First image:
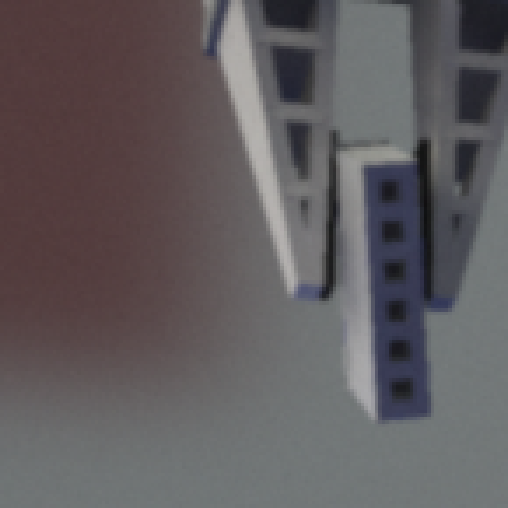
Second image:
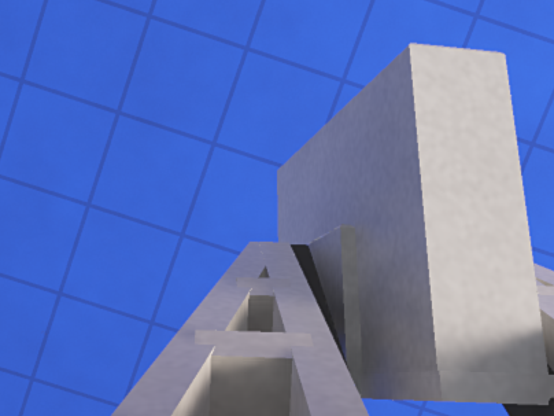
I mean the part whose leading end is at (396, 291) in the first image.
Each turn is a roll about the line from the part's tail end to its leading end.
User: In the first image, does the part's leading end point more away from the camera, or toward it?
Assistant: toward
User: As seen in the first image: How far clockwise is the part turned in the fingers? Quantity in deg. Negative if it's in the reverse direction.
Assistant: -10
